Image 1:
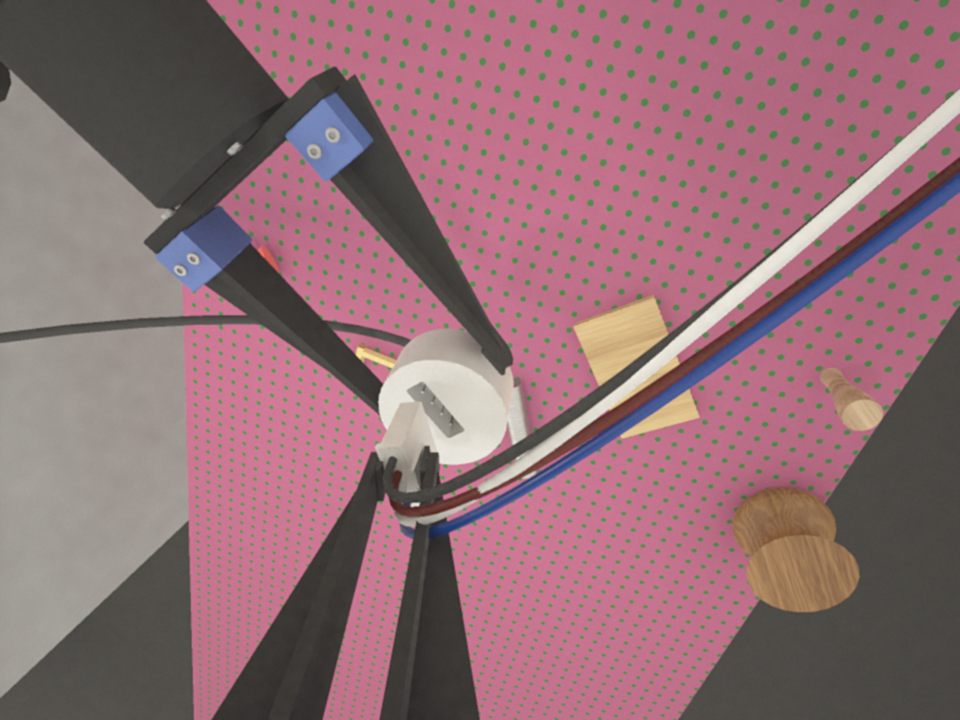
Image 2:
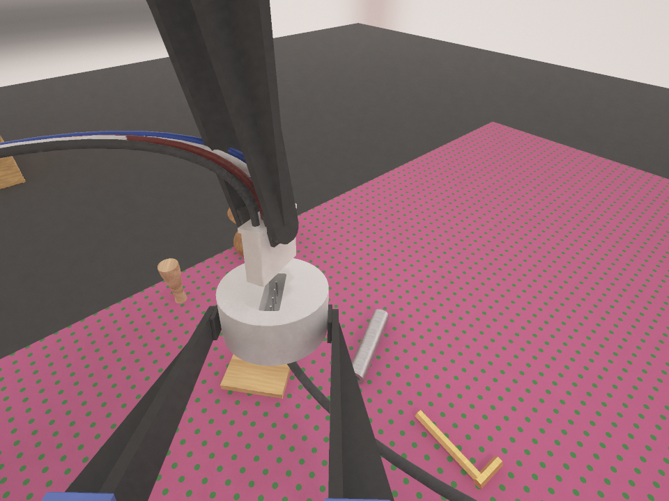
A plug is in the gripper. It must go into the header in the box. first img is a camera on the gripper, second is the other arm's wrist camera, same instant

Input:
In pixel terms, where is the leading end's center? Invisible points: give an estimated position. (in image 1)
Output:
[420, 431]
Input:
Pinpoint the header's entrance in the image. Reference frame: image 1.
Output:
[435, 410]
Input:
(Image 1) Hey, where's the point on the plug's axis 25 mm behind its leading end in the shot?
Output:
[401, 479]
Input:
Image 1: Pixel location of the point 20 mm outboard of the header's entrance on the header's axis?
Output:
[423, 444]
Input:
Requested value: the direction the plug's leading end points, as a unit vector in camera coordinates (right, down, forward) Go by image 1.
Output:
[0.16, -0.53, 0.83]
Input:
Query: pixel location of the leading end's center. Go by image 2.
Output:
[272, 267]
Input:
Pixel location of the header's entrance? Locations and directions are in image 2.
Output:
[273, 290]
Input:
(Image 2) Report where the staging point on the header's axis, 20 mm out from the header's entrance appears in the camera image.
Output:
[270, 254]
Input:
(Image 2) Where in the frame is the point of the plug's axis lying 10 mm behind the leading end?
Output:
[271, 248]
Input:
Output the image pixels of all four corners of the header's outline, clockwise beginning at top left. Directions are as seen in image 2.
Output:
[268, 273], [286, 273], [279, 311], [258, 310]
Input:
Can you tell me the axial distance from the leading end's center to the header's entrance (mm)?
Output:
14.7 mm
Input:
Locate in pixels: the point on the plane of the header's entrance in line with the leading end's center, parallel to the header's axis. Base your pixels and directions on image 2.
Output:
[275, 294]
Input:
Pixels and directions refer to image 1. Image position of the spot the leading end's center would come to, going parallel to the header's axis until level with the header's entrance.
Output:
[429, 407]
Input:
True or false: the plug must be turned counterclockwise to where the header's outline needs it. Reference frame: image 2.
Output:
True
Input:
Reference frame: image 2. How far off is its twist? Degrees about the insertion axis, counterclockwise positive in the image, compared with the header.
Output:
-24
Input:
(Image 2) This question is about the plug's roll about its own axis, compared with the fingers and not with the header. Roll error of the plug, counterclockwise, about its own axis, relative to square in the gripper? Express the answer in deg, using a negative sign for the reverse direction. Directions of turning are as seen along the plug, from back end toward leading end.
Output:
12
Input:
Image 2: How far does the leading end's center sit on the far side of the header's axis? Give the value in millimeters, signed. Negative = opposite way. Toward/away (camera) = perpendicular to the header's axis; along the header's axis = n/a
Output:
-2.8
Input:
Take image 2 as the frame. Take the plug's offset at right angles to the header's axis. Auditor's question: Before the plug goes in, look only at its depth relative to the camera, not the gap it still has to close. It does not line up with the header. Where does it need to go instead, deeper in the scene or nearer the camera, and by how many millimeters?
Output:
Deeper in the scene, 2.8 mm
